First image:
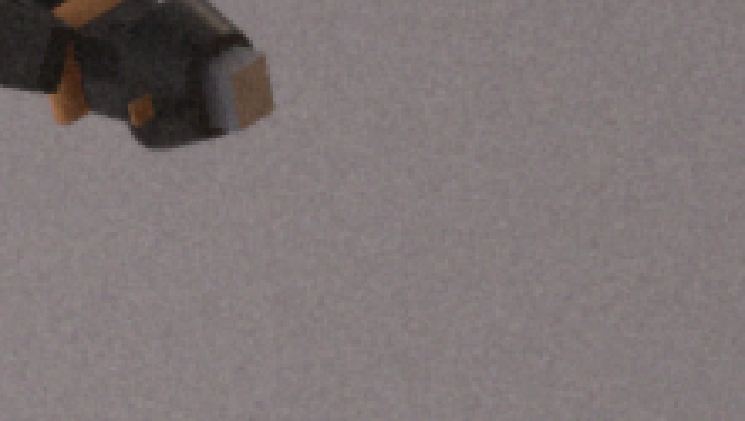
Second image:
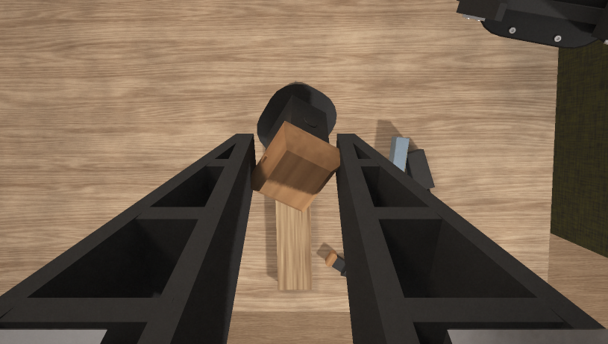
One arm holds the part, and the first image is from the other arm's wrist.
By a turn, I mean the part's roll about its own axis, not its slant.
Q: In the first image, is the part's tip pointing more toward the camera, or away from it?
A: toward
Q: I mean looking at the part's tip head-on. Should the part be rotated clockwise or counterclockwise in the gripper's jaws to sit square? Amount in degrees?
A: 31° clockwise
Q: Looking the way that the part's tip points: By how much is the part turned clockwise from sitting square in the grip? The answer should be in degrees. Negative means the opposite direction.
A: 31
